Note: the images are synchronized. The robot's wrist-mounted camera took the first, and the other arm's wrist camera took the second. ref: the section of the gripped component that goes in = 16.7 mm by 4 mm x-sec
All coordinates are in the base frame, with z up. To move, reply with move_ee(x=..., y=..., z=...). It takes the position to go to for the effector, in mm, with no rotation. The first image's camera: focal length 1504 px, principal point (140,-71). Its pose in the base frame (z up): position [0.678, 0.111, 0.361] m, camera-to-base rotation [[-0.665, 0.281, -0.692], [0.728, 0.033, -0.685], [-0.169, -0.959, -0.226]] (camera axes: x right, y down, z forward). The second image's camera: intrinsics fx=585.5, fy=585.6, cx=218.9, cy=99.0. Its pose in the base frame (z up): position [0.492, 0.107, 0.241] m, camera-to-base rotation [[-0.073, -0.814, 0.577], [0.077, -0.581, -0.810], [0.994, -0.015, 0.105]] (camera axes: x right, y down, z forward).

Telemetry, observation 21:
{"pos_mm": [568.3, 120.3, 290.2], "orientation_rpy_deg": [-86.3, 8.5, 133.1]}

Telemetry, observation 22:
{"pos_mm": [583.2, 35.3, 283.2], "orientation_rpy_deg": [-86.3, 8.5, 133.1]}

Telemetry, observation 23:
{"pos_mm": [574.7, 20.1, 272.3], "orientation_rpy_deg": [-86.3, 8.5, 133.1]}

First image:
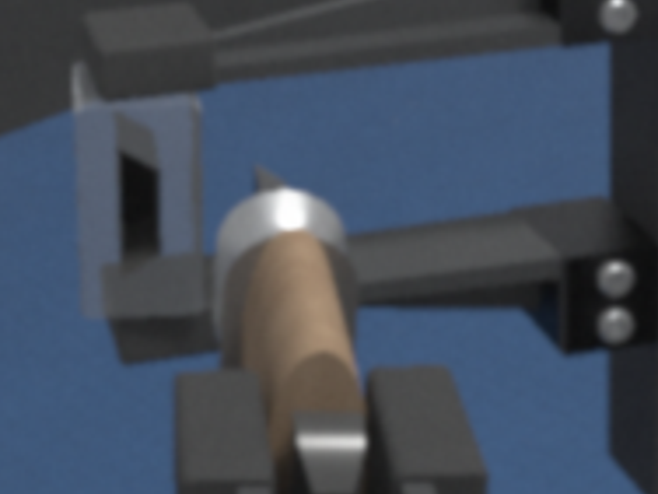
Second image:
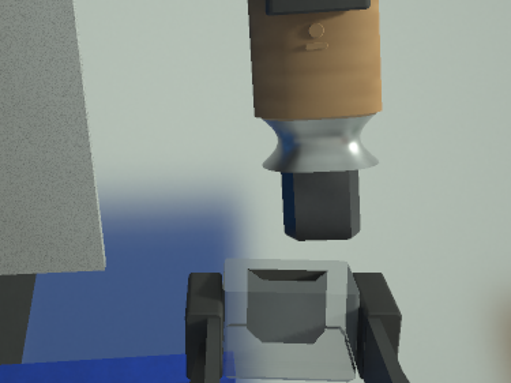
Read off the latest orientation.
[-86.3, 8.5, 133.1]
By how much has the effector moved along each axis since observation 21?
[6.4, -100.2, -17.9]
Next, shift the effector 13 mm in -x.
move_ee(x=561.7, y=20.1, z=272.3)
